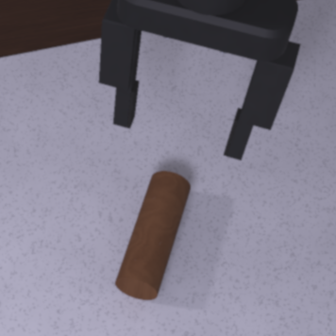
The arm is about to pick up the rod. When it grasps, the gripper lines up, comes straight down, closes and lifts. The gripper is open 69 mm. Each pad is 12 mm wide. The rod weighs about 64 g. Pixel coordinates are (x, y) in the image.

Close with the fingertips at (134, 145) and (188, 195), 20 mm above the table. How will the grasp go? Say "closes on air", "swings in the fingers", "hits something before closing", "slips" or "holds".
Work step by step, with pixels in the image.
Way in: a finger hits the rod at (185, 195).
Answer: hits something before closing
